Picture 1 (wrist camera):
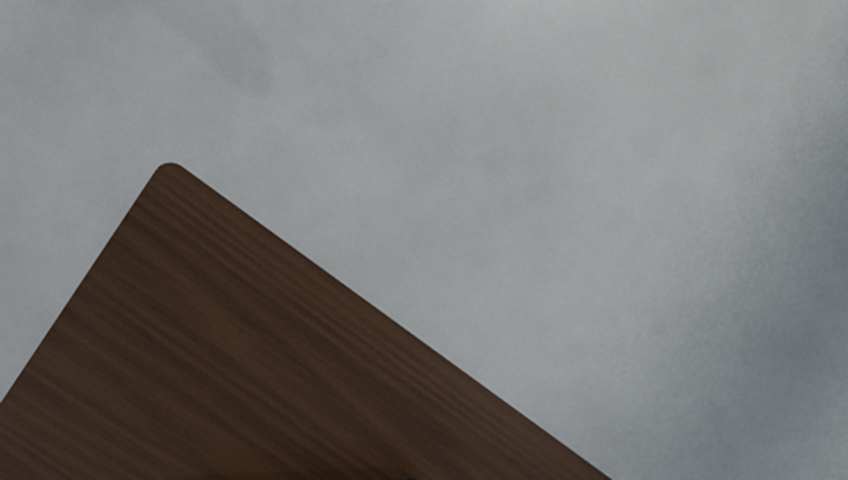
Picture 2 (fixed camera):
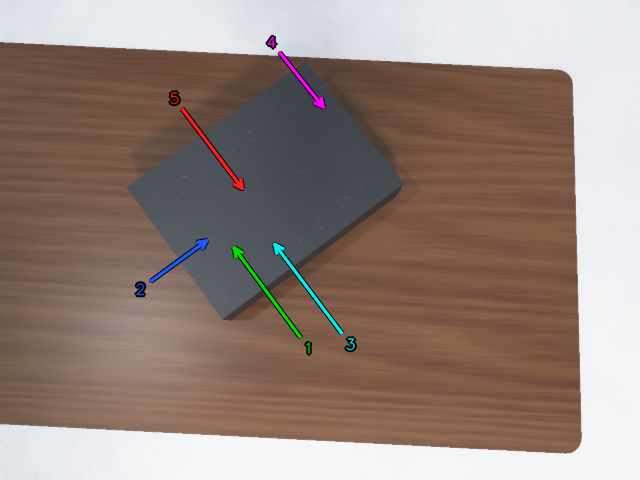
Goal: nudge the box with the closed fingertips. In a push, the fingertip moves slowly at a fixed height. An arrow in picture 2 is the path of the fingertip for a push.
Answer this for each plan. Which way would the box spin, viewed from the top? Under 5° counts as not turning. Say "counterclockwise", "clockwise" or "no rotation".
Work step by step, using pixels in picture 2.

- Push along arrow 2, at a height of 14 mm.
Center of mass: (268, 192)
Path: (151, 280) to (206, 240)
Looking along the push, its line passes 1 mm right of the center of mass.
That leaves almost no lever to turn it.
Answer: no rotation
